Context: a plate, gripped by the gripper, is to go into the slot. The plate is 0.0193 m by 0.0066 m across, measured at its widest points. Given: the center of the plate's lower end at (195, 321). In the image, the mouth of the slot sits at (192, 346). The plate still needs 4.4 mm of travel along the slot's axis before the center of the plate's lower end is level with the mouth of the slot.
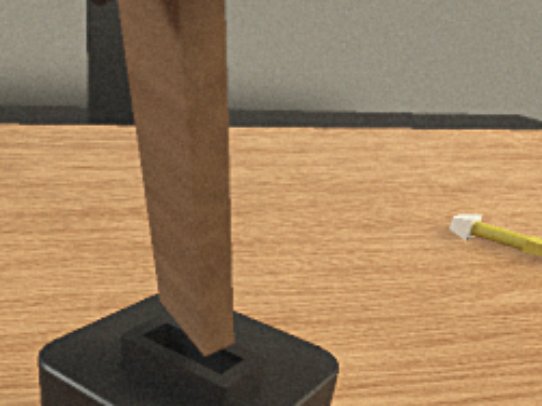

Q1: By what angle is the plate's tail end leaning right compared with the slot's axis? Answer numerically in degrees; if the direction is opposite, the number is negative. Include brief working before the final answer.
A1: Tip at (195, 321)
50 mm back along its center line: (174, 75)
If it were straight, that would be at (220, 52)
The difference has a component of 41.6 px left
At about 6.46 px/mm, that's 41.6 / 6.46 = 6.4 mm
Its tail end leans asin(6.4 / 50) = 7° that way, so its tip points right
So: -7

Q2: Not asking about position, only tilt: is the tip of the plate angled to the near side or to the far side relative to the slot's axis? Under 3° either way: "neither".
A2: far side

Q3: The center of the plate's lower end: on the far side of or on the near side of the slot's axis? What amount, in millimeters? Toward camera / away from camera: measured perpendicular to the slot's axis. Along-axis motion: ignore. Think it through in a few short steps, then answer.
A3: Tip at (195, 321), slot at (192, 346)
Gap along the axis ≈ 4.4 mm
Pushed straight in, it lands at (193, 340)
Its miss has a component of 6.7 px to the far side
Scale that way ≈ 2.44 px/mm
Offset = 6.7 / 2.44 = 2.7 mm
So: 2.7 mm to the far side

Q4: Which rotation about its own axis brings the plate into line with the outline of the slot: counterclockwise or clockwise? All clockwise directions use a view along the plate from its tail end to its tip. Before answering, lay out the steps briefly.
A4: Across its tip, its midline runs from (181, 327) to (209, 315)
Matched to the slot, that would run from (185, 331) to (205, 312)
So it's rolled about 22° clockwise
So: counterclockwise

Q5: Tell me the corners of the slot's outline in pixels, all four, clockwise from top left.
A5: (141, 335), (166, 322), (245, 358), (221, 374)

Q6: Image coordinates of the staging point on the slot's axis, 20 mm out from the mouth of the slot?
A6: (200, 255)
